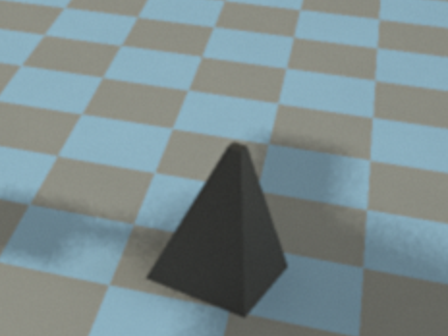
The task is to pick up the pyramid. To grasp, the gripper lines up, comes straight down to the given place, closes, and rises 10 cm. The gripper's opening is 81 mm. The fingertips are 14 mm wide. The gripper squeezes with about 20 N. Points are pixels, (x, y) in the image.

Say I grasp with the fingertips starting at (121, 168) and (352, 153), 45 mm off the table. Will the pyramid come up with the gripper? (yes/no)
yes
